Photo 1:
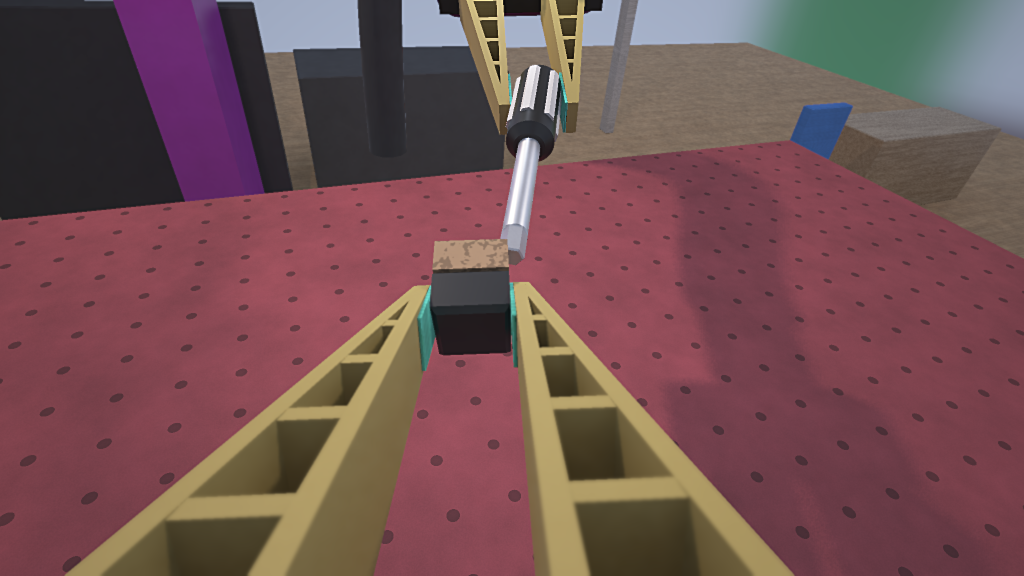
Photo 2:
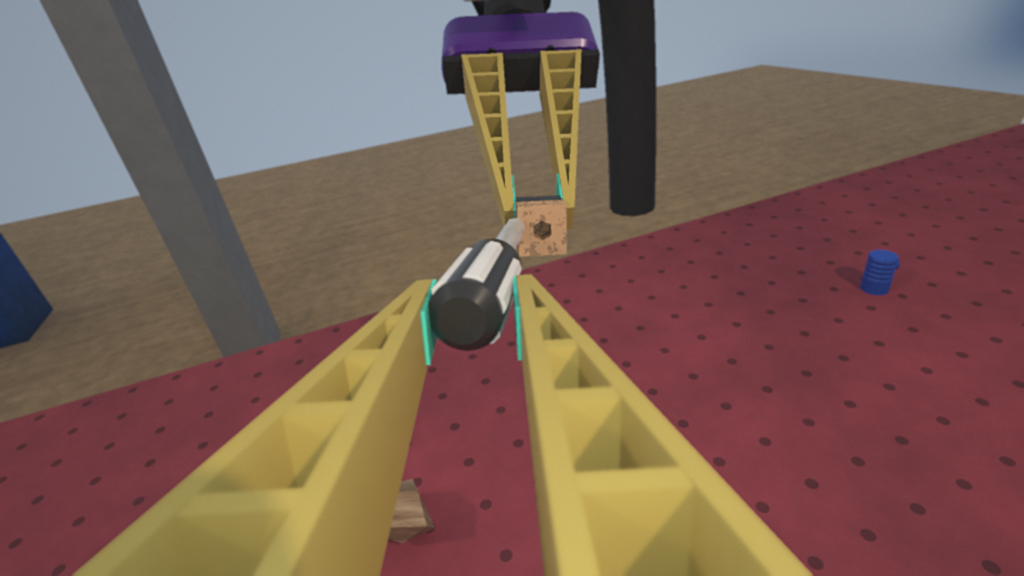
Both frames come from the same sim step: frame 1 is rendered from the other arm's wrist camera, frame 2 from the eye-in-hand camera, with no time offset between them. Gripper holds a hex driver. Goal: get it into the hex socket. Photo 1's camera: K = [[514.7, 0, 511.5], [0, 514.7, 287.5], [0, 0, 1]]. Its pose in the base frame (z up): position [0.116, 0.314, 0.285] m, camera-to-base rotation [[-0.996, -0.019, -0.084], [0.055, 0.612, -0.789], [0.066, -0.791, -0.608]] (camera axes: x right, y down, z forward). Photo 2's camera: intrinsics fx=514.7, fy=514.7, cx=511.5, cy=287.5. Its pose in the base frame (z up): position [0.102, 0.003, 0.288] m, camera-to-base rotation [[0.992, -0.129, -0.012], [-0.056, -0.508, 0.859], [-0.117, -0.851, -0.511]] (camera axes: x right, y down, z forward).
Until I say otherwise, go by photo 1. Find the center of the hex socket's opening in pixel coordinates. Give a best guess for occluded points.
(473, 266)
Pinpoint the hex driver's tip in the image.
(510, 257)
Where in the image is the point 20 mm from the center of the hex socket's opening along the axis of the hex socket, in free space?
(474, 219)
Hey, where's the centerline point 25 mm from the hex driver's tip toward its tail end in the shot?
(520, 200)
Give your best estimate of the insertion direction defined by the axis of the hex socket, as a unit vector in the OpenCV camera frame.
[0.04, 0.76, -0.65]
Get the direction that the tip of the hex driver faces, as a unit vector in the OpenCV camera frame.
[-0.12, 0.76, -0.64]
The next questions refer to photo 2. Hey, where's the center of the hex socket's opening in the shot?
(542, 230)
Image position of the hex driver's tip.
(515, 226)
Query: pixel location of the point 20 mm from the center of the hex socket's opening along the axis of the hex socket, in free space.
(547, 242)
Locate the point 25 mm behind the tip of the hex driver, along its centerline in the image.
(507, 241)
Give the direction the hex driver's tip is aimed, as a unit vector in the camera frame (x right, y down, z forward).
[0.13, -0.32, 0.94]
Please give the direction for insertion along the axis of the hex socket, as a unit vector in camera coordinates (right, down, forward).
[-0.03, -0.33, 0.94]
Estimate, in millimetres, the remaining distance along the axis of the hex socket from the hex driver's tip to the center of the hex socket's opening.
1 mm
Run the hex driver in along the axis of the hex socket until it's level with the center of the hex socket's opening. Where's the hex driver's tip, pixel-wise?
(515, 226)
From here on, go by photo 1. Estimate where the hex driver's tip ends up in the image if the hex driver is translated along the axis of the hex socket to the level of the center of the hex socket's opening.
(510, 259)
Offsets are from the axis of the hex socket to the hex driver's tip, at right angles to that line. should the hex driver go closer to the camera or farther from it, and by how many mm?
farther from the camera, 3 mm
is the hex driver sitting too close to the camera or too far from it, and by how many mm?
too close to the camera, 3 mm
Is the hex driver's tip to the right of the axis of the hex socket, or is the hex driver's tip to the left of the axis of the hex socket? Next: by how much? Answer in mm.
Right, 11 mm
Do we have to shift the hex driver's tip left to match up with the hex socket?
Yes
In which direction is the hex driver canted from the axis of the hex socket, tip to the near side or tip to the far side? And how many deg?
Far side, 0.5°
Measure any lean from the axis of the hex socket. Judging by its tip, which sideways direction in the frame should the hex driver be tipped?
Right
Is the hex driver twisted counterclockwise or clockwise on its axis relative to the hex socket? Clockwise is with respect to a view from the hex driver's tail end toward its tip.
Clockwise
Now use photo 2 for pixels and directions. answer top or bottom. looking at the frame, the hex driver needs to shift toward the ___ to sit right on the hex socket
bottom
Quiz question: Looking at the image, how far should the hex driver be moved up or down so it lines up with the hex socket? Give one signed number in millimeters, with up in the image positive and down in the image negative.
-2 mm
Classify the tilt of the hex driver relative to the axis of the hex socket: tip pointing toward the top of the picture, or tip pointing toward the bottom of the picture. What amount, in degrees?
Up, 0.1°
